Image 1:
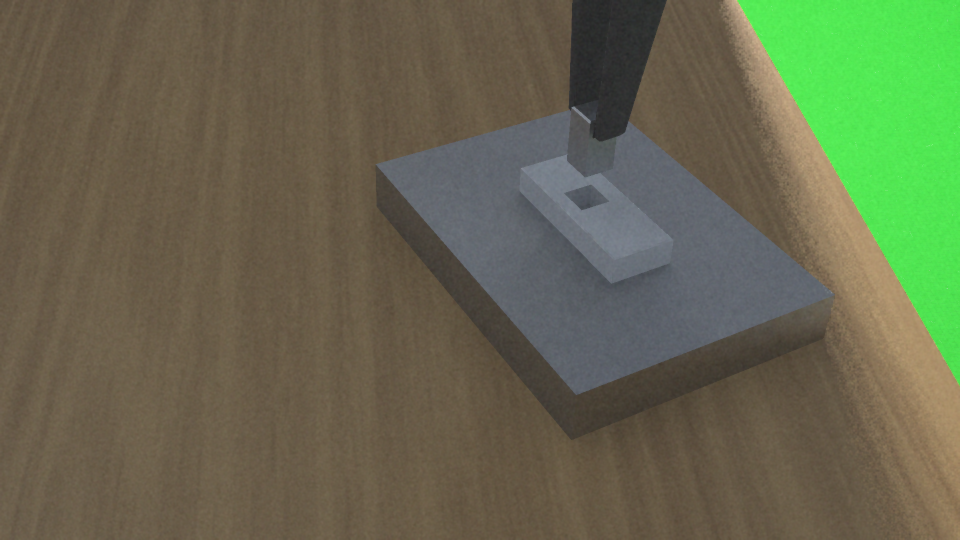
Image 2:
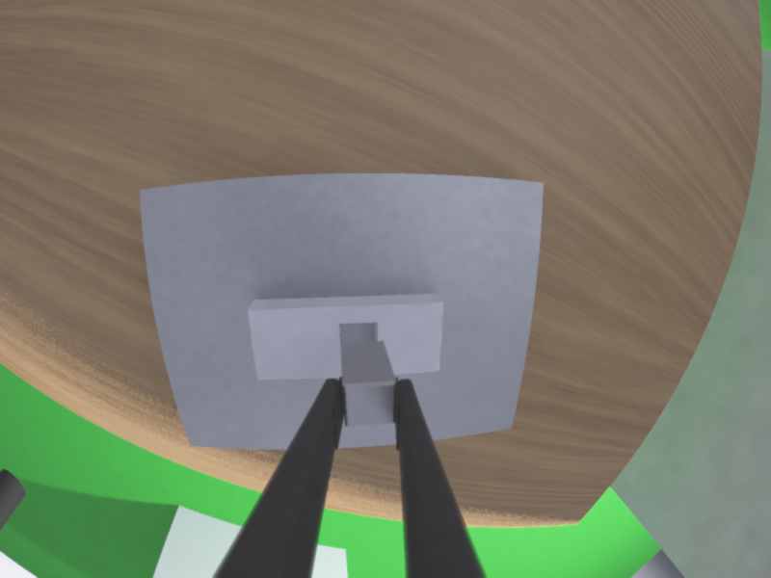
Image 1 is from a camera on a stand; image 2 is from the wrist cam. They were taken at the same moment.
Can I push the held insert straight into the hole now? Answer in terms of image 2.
Yes. It's lined up and straight, so slide it straight in.
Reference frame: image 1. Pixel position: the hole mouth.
[586, 197]
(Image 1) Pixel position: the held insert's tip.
[589, 166]
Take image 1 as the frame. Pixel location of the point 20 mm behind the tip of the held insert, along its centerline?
[593, 132]
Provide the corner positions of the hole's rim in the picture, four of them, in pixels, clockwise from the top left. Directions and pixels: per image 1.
[563, 193], [591, 184], [609, 201], [581, 210]
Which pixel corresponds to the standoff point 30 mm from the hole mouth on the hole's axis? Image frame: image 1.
[591, 147]
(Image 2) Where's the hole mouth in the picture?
[359, 340]
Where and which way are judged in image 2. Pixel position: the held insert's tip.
[362, 359]
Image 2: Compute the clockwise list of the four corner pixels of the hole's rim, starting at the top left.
[339, 323], [377, 322], [377, 356], [341, 358]
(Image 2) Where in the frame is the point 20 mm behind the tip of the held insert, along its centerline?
[366, 385]
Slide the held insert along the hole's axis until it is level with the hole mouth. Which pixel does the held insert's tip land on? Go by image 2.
[359, 340]
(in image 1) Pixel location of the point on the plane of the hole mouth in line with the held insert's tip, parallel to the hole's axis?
[586, 197]
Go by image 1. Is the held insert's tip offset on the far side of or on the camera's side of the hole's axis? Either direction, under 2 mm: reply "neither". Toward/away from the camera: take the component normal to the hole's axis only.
neither
